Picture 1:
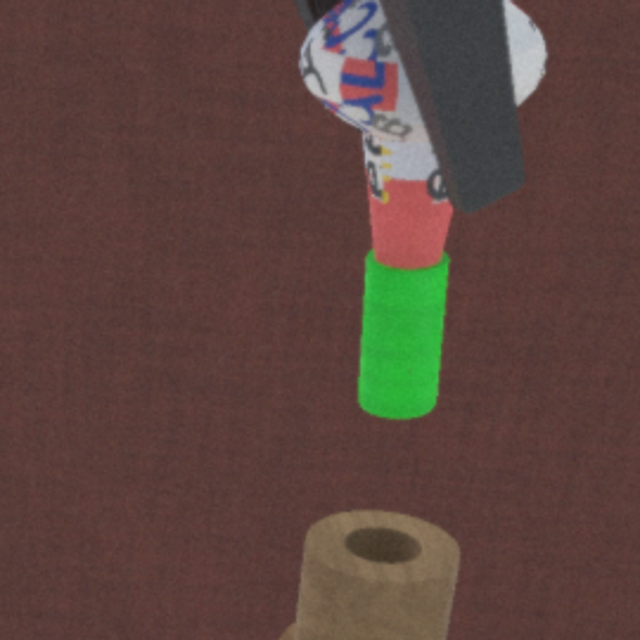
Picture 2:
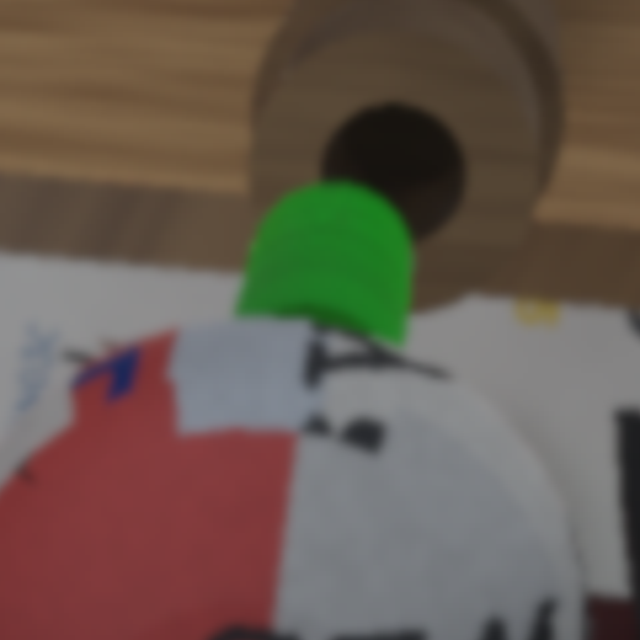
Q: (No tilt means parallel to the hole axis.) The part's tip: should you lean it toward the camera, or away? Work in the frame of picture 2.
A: away

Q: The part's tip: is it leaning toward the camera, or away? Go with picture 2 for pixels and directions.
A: toward

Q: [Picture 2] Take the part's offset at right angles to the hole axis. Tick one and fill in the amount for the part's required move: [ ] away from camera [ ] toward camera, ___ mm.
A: Toward camera, 0.6 mm

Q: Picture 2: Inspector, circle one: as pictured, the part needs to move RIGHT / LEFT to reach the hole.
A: Right

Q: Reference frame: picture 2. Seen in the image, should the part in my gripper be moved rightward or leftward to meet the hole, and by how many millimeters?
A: Rightward, 2.3 mm

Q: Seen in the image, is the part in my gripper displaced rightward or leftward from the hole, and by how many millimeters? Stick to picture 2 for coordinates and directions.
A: Leftward, 2.3 mm

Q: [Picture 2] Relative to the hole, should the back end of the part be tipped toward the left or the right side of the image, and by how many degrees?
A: Toward the left side, 2 degrees

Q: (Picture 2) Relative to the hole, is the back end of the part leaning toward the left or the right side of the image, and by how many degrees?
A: Toward the right side, 2 degrees

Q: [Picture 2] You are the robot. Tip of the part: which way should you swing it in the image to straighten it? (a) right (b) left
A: a
